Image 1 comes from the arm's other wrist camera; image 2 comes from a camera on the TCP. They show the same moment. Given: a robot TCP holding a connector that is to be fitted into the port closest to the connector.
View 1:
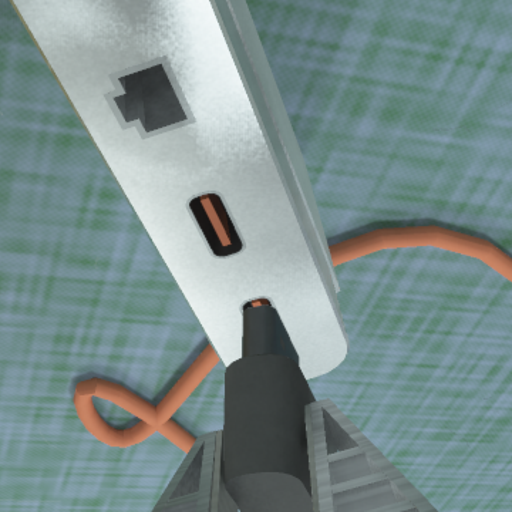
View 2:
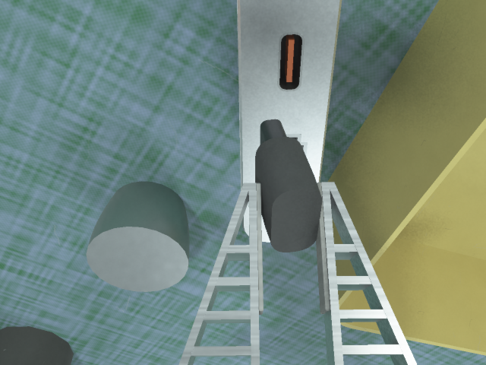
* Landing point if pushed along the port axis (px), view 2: (265, 82)

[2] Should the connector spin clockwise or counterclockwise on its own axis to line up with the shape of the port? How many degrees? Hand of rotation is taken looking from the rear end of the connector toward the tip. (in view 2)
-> 0 deg

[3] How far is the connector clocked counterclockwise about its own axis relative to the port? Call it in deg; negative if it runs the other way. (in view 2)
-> 0
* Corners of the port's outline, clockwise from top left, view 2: (281, 34), (302, 34), (298, 89), (279, 89)
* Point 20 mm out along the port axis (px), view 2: (296, 100)

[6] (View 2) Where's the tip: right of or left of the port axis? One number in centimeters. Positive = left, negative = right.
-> 0.79

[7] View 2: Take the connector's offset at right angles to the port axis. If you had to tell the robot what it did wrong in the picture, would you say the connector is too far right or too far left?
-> I'd say it's too far left.
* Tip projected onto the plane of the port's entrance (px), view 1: (243, 192)

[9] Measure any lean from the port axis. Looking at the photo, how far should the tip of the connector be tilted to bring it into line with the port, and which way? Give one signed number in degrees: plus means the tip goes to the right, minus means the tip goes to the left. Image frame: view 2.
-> 9°

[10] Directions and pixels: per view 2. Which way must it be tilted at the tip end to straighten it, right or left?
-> right
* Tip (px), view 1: (271, 335)

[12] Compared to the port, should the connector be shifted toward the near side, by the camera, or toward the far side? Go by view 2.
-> Toward the near side, 5.2 mm.

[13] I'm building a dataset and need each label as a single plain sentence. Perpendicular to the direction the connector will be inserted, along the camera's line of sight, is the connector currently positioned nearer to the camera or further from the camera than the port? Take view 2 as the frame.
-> It is positioned further from the camera.
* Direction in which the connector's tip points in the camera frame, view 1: [0.02, -0.73, 0.68]

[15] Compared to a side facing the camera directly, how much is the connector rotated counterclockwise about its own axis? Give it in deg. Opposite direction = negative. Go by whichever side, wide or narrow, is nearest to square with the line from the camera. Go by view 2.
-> -16
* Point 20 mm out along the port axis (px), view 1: (230, 310)
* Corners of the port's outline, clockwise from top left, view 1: (185, 200), (217, 190), (245, 250), (216, 259)
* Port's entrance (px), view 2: (290, 63)
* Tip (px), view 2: (270, 147)
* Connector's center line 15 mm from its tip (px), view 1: (272, 424)
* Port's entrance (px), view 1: (216, 225)
